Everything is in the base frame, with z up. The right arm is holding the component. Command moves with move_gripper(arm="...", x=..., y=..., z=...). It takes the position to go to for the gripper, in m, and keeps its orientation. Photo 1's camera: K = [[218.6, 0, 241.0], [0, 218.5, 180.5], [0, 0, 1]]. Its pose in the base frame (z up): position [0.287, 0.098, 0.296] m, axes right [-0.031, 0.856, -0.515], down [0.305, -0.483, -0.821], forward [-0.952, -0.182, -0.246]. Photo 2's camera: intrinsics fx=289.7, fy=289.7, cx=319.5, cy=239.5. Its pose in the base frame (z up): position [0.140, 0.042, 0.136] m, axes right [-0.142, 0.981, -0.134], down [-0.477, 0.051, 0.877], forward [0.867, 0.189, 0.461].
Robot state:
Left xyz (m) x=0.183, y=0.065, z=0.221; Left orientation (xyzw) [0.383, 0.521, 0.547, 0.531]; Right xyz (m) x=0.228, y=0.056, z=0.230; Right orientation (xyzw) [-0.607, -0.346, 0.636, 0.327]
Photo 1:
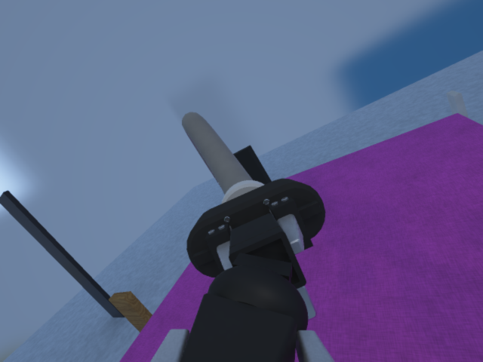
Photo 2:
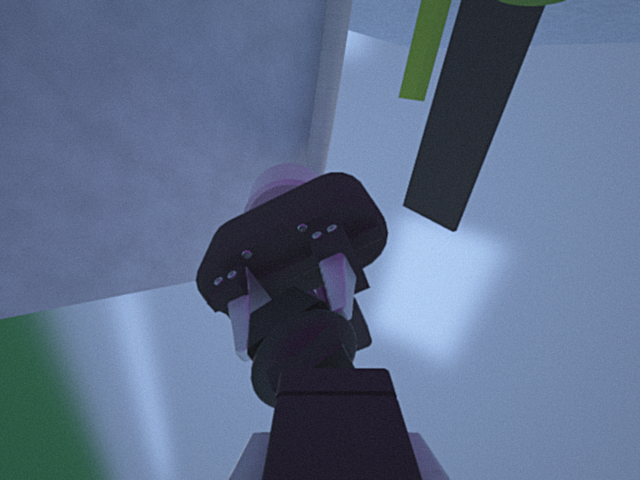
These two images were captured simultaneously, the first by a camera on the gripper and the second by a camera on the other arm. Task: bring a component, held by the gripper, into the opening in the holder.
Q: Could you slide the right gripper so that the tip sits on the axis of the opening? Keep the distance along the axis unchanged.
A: move_gripper(arm="right", x=0.228, y=0.059, z=0.230)
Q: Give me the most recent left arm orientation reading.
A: [0.383, 0.521, 0.547, 0.531]
